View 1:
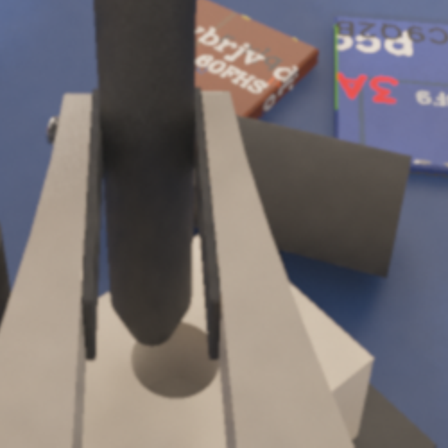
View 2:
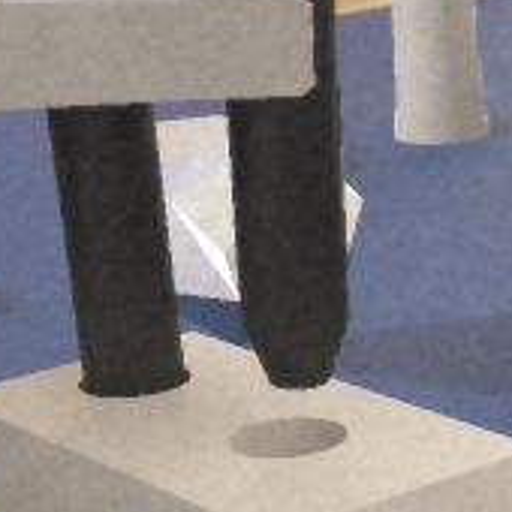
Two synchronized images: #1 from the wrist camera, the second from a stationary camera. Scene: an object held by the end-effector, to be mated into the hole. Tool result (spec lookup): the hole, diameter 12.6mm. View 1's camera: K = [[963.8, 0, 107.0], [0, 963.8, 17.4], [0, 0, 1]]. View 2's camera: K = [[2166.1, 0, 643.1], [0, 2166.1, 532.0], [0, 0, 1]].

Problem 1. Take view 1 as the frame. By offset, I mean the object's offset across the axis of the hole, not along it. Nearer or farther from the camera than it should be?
farther
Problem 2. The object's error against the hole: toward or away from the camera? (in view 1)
Away
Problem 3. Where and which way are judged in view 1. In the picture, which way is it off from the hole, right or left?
left
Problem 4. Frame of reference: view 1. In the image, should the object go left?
No
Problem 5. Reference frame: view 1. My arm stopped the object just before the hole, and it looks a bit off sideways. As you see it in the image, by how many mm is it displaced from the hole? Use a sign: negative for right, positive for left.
+3.3 mm
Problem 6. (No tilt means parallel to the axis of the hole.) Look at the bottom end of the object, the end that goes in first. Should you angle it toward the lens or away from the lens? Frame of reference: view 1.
away
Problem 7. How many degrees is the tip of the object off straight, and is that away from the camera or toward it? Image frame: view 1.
2°, toward the camera
